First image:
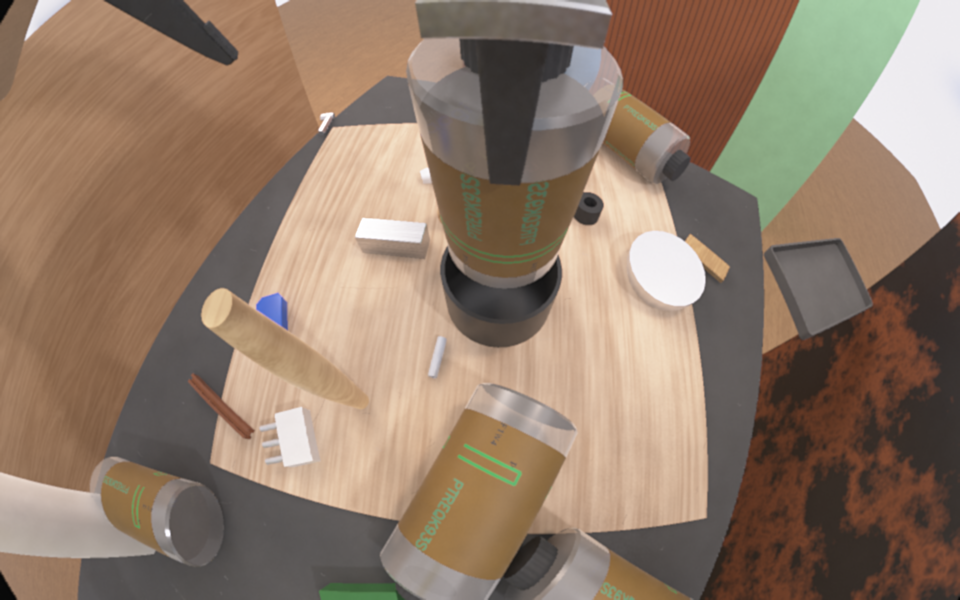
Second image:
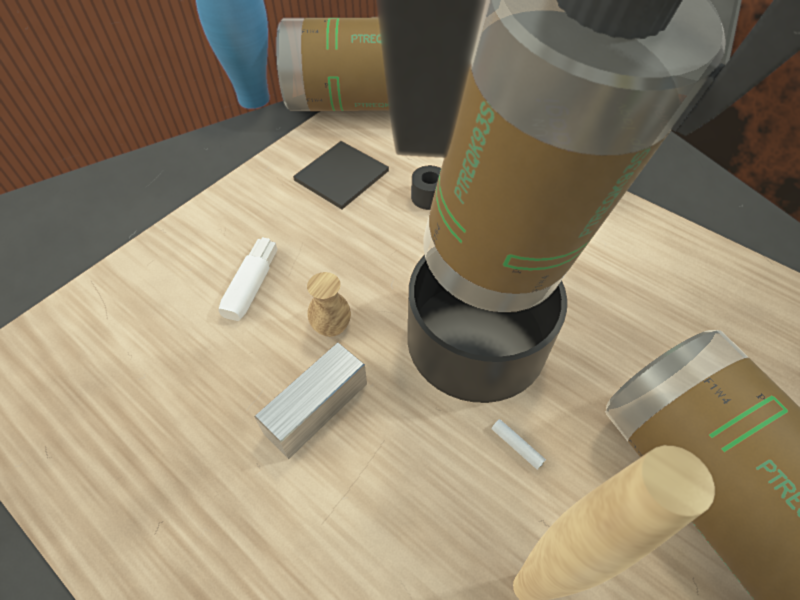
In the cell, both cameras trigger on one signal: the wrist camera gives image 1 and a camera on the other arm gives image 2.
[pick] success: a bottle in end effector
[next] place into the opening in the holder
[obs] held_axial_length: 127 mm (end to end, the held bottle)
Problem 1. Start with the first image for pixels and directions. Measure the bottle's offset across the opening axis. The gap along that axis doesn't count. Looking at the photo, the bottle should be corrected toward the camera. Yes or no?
Yes

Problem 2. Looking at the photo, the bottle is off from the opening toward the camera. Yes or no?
No

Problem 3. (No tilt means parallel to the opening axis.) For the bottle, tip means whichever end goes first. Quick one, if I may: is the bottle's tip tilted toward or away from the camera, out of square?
Away

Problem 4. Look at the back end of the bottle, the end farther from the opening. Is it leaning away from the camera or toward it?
Toward it

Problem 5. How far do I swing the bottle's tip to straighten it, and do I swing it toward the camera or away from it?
9°, toward the camera
